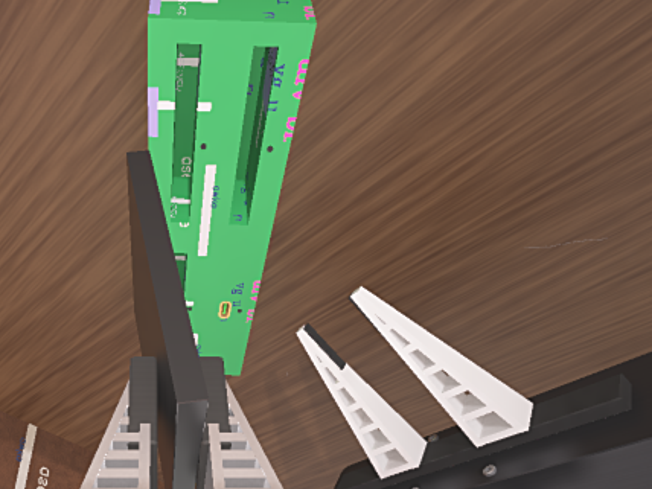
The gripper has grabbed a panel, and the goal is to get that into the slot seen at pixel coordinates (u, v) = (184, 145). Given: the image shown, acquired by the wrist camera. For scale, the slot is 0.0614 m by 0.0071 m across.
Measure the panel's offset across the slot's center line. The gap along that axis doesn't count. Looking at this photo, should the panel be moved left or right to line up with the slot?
It should be moved right.
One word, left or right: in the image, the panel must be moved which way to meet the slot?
right
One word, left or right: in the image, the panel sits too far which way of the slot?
left
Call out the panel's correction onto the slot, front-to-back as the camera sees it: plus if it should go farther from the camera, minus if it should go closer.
-4.5 mm
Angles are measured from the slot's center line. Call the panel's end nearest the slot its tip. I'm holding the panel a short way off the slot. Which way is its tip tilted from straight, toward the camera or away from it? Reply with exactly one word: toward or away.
toward
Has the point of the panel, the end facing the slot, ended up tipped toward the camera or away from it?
Toward the camera
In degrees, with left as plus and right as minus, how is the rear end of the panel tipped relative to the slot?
-12°
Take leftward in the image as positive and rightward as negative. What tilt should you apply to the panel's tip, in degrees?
-12°
